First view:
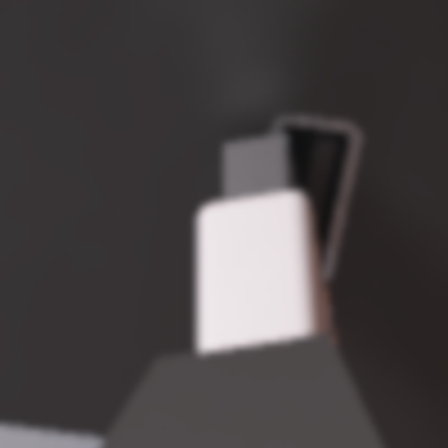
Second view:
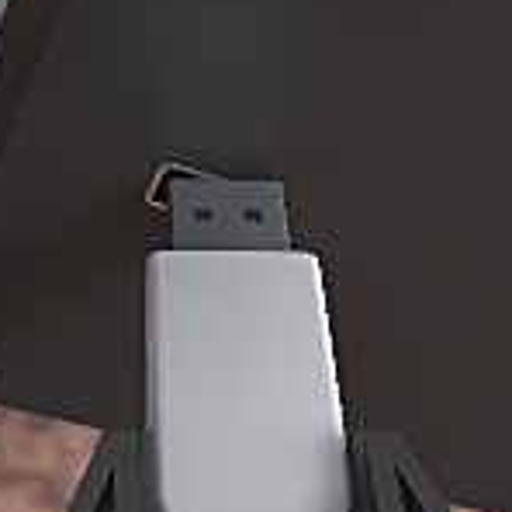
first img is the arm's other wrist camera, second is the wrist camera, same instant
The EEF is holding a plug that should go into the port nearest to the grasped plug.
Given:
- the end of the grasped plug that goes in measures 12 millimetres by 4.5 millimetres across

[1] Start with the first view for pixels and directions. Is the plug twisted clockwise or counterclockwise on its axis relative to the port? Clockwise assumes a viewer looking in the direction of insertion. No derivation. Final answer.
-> counterclockwise
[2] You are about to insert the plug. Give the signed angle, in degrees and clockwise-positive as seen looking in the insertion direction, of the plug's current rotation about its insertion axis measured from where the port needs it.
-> -19.8°
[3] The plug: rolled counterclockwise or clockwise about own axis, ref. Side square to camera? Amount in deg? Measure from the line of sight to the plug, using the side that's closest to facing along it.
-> counterclockwise, 7.7°
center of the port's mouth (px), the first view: (302,201)
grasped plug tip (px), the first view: (268,208)
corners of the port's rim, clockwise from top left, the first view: (282,121), (354,131), (322,279), (252,269)
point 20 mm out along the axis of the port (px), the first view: (313,358)
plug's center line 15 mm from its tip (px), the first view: (274,325)
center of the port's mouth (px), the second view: (211,198)
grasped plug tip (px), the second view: (223,194)
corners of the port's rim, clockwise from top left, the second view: (167,166), (273,197), (253,229), (148,199)
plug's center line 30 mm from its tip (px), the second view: (242,417)
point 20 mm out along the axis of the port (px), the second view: (222,336)
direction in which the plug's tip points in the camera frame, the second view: [0.01, -0.65, 0.76]
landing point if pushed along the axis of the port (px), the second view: (222,182)
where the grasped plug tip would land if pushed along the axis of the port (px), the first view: (268,195)
